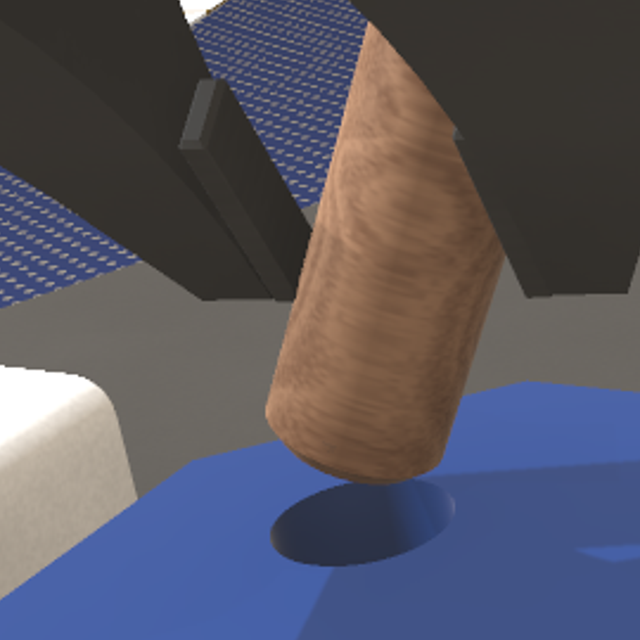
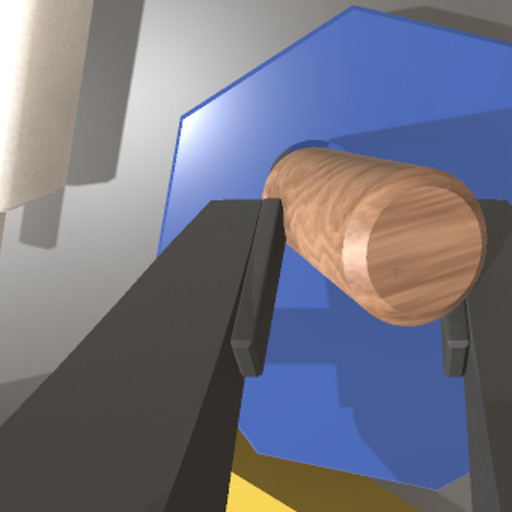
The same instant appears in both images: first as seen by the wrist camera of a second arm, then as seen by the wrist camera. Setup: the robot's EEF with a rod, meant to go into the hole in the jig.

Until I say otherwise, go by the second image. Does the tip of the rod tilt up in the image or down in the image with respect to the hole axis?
Down
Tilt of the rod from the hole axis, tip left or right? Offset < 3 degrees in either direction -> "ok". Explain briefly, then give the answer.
Tip at (310, 196)
30 mm back along its center line: (388, 233)
If it were straight, that would be at (270, 264)
The difference has a component of 115.4 px right
At about 9.49 px/mm, that's 115.4 / 9.49 = 12.2 mm
Its tail end leans asin(12.2 / 30) = 24° that way, so its tip points left
Answer: Left
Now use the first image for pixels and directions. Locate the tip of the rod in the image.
(350, 446)
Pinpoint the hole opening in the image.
(362, 520)
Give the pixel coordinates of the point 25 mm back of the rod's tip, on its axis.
(428, 179)
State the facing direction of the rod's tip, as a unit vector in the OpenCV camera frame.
[-0.31, 0.84, 0.45]
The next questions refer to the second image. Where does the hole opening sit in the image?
(316, 188)
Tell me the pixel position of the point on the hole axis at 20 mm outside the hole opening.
(296, 221)
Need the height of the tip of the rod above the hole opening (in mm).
7.0 mm
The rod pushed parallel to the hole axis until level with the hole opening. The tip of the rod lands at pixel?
(316, 186)
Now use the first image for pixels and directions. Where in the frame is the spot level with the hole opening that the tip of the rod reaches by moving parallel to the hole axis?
(365, 519)
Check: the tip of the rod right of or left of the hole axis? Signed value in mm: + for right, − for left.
0.2
